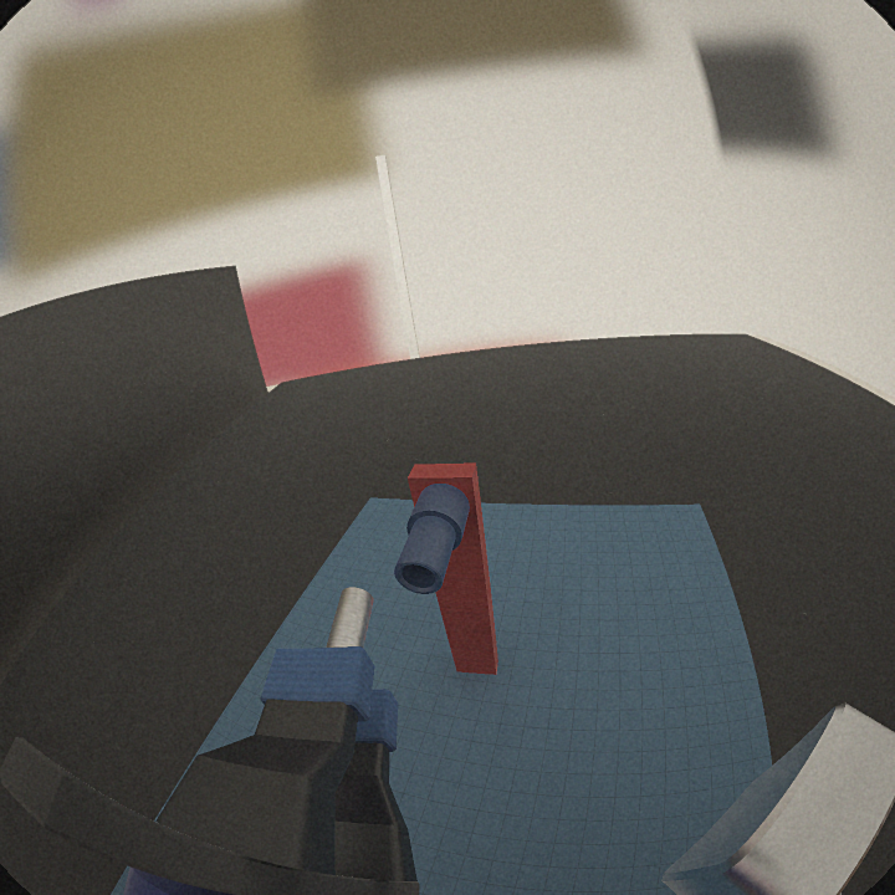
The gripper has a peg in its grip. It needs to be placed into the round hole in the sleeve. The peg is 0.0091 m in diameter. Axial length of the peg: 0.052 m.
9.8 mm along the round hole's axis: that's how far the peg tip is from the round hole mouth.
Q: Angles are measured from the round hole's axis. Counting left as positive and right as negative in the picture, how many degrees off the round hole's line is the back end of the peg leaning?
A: -9°
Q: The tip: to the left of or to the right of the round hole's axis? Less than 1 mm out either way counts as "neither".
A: Left
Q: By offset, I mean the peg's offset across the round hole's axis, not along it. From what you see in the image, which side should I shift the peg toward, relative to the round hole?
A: The right
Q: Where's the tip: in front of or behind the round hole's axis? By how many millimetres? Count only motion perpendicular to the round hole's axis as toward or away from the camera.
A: Behind, 6.1 mm
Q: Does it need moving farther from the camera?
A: No.
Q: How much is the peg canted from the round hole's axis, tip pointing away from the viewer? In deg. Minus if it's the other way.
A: 0
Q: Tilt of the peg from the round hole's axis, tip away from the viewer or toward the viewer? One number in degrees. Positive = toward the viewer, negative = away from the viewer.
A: 0
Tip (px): [357, 597]
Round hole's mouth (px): [417, 578]
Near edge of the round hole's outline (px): [422, 568]
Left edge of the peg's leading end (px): [341, 592]
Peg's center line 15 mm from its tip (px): [345, 643]
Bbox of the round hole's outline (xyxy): [401, 566, 434, 590]
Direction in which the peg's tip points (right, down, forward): [0.05, -0.53, 0.84]
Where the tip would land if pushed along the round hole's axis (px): [369, 572]
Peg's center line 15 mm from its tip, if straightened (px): [336, 640]
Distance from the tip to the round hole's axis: 14.7 mm
